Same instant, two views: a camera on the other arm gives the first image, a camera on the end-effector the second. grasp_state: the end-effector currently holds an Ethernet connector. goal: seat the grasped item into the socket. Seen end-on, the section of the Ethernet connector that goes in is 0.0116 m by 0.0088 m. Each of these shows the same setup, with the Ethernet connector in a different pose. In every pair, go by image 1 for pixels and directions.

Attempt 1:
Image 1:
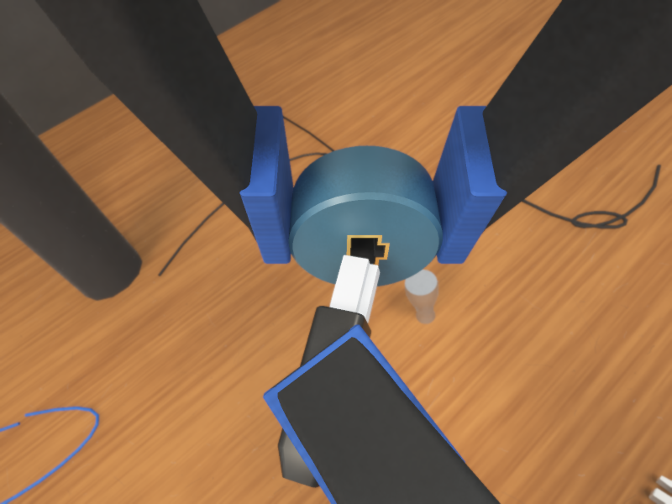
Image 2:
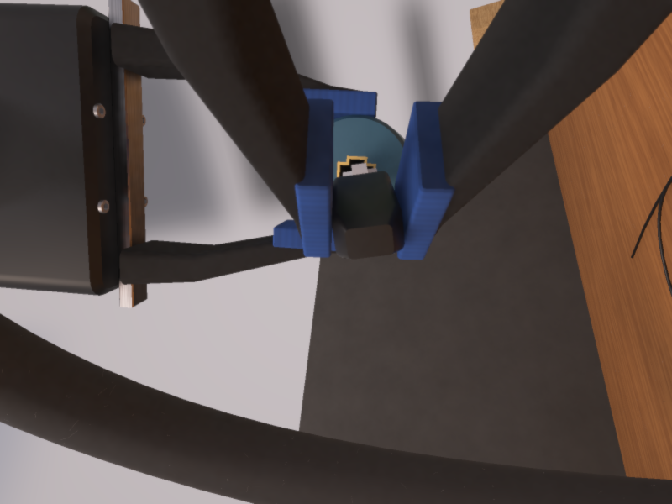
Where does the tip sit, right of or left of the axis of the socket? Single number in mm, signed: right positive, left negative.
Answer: -1.3
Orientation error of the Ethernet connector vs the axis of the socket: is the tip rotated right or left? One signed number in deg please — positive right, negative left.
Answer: 16
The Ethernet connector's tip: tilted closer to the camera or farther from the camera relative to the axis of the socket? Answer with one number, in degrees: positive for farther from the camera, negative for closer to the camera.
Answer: -14
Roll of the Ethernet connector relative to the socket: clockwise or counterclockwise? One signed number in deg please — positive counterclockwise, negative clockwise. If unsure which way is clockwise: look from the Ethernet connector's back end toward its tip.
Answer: 9
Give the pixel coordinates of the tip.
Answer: (359, 265)
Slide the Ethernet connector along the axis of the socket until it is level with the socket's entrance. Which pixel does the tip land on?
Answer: (358, 256)
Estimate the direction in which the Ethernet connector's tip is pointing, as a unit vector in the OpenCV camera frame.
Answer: [0.25, -0.90, 0.35]

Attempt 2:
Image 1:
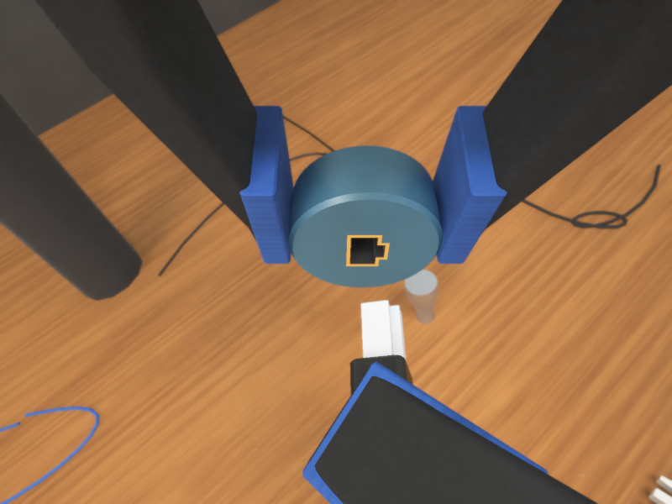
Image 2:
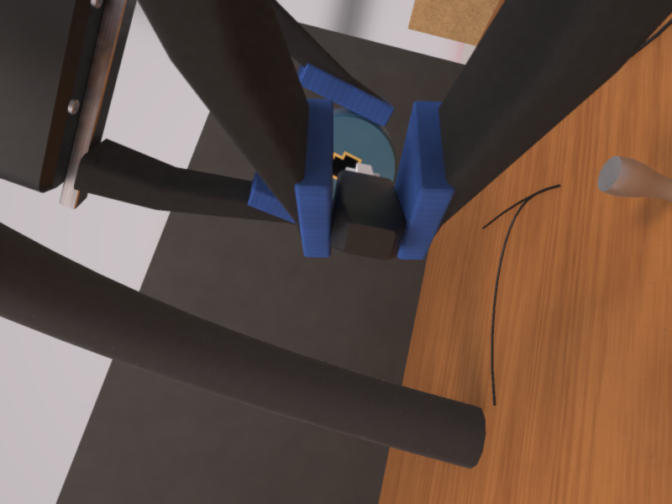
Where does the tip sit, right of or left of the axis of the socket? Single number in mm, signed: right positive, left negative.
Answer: 3.1
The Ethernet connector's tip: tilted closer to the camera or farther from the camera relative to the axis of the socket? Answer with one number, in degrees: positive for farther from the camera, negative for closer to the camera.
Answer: -2
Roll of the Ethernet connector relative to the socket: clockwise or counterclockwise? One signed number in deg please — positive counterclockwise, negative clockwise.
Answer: 15
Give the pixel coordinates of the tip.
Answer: (378, 311)
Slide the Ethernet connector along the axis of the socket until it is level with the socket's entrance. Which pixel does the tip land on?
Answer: (375, 261)
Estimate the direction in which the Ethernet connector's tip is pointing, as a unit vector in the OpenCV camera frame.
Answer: [0.00, -0.83, 0.56]

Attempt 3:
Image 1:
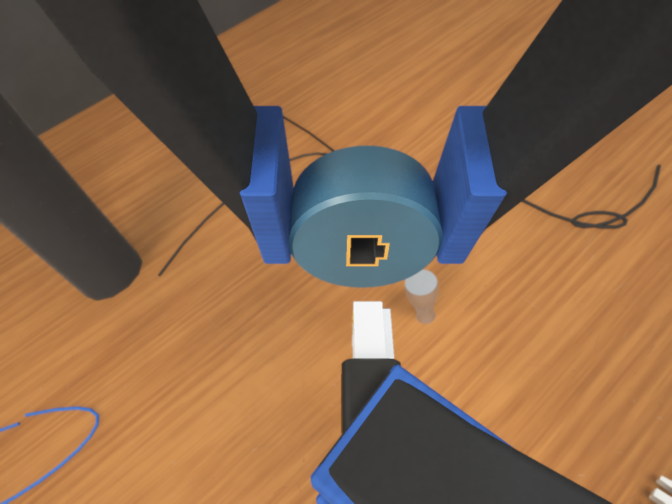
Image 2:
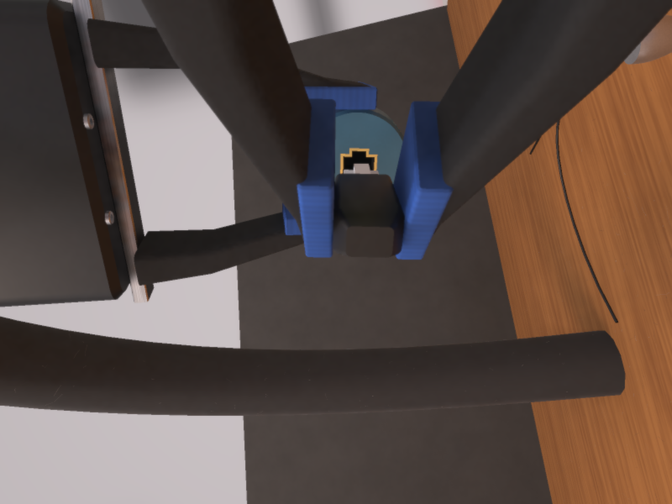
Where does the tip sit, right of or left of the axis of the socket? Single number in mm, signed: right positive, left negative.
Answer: 0.0
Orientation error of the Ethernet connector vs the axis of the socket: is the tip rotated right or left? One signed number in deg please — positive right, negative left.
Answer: 0
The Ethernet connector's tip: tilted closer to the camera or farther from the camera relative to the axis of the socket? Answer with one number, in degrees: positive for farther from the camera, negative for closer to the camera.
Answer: 0
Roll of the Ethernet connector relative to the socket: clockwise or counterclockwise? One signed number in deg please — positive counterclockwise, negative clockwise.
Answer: 0
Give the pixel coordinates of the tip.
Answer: (366, 313)
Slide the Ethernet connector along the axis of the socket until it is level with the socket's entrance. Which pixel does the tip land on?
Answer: (363, 251)
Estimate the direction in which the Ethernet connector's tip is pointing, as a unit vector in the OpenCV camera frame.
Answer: [0.00, -0.81, 0.59]

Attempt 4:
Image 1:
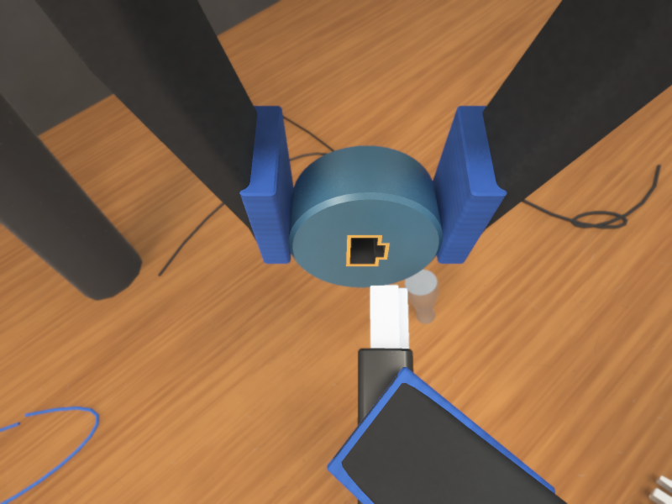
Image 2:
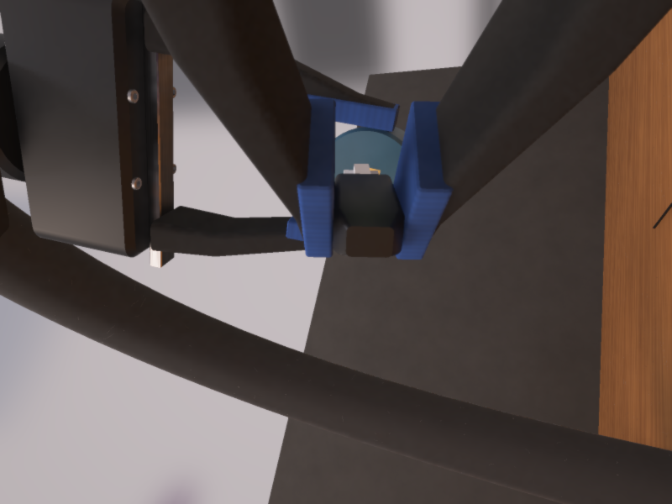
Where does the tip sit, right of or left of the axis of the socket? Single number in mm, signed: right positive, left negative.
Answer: 4.9
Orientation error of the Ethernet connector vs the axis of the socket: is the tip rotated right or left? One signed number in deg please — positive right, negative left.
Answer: 3
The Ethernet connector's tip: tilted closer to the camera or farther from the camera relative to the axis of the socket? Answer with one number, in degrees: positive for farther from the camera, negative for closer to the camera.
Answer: -19
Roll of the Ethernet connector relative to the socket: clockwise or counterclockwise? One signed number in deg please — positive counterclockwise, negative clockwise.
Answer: 7
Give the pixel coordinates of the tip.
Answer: (384, 290)
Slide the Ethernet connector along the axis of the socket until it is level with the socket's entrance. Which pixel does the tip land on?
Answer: (381, 251)
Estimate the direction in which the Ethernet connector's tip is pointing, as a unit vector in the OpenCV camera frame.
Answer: [0.02, -0.96, 0.29]
